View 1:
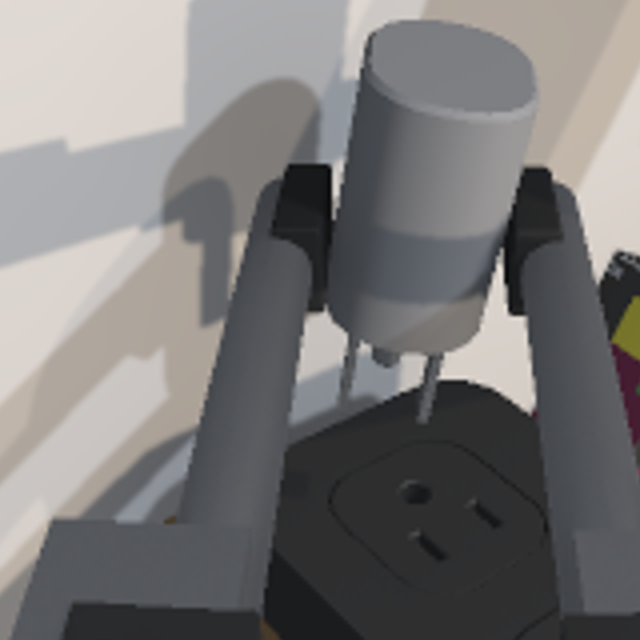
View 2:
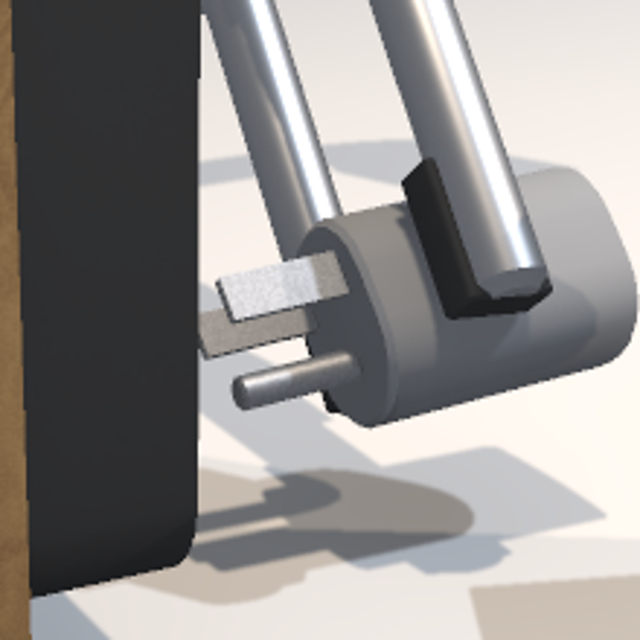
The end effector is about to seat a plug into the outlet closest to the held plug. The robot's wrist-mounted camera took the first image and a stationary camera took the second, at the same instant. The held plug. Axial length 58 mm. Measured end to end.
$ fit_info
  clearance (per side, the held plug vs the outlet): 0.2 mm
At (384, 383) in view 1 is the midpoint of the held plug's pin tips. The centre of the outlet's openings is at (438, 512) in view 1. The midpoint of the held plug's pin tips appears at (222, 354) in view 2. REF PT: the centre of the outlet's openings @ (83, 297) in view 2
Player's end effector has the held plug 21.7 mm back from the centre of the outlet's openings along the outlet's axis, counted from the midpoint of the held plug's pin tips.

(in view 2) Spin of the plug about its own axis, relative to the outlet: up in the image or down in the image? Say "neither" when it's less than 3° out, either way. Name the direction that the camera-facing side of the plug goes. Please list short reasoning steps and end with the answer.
Across its leading end, its midline runs from (202, 299) to (243, 410)
Matched to the outlet, that would run from (218, 297) to (226, 410)
So it's rolled about 41° up in the image
Answer: Up
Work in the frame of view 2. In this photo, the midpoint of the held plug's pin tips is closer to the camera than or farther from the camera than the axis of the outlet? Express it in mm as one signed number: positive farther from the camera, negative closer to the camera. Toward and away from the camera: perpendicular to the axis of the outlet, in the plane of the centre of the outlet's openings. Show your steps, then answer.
View 2: leading end at (222, 354), outlet at (83, 297)
View 1: leading end at (384, 383), outlet at (438, 512)
Let g be the gap along the axis, d the offset away from view 2's camera, and s the offset downward in view 2
s ≈ 10.2 mm
In view 2 it looks 17.1 mm out along the axis: 0.92 g - 0.38 d + 0.01 s = 17.1
In view 1 it looks -11.6 mm across the axis (right is positive): -0.9 d - 0.44 s = -11.6
Solving: g = 21.7 mm, d = 7.9 mm
Answer: +7.9
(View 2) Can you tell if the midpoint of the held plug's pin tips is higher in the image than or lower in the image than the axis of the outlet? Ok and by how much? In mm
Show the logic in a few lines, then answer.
Leading end at (222, 354), outlet at (83, 297)
Gap along the axis ≈ 21.7 mm
Pushed straight in, it lands at (73, 380)
Its miss has a component of 80.3 px down in the image
Scale that way ≈ 7.91 px/mm
Offset = 80.3 / 7.91 = 10.2 mm
Answer: Lower, 10.2 mm
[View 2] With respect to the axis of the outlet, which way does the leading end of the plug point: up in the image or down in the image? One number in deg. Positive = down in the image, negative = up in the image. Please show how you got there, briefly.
Leading end at (222, 354)
50 mm back along its center line: (537, 277)
If it were straight, that would be at (528, 301)
The difference has a component of 22.9 px up in the image
At about 6.98 px/mm, that's 22.9 / 6.98 = 3.3 mm
Its back end leans asin(3.3 / 50) = 4° that way, so its leading end points down in the image
Answer: +4
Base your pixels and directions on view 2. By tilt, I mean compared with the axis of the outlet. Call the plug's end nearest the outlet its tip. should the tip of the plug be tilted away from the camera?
no
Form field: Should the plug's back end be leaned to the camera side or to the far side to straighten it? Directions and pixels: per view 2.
The back end should be leaned 4° to the far side.
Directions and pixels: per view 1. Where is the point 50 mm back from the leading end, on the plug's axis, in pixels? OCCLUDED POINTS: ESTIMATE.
(442, 112)
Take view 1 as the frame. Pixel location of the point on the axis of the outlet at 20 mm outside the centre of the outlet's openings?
(450, 423)
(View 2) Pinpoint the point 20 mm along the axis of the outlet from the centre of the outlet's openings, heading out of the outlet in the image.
(224, 275)
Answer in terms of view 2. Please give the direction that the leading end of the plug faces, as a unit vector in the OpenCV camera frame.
[-0.90, 0.24, -0.36]
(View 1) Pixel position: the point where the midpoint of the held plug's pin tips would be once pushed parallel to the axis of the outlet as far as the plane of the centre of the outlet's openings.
(374, 480)
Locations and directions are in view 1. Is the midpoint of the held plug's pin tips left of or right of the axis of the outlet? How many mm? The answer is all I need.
Left, 11.3 mm
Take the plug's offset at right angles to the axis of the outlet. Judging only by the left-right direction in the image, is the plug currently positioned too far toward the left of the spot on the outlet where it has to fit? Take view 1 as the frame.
Yes
